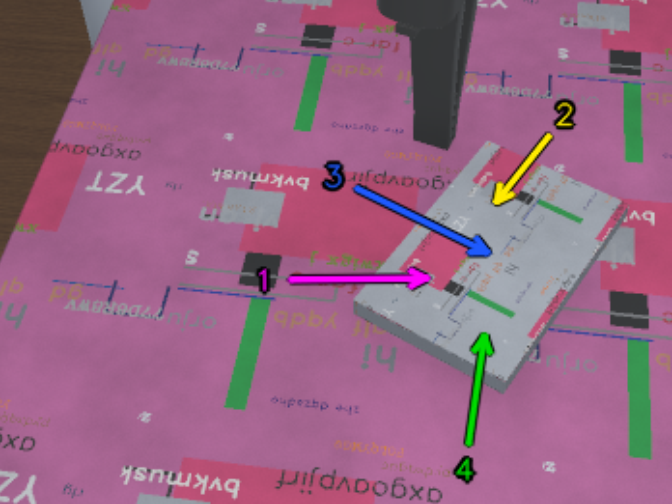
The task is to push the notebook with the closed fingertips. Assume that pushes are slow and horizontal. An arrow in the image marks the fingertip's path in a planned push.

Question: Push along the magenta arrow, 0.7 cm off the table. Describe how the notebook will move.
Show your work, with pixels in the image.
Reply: The push goes from (290, 279) to (426, 278).
In the image, it goes mostly right.
The center of mass is at (494, 257).
The push's line passes below the center of mass.
Pushing right, below the center of mass, turns it counterclockwise.
Answer: It slides, and turns counterclockwise by about 15° (seen from above).
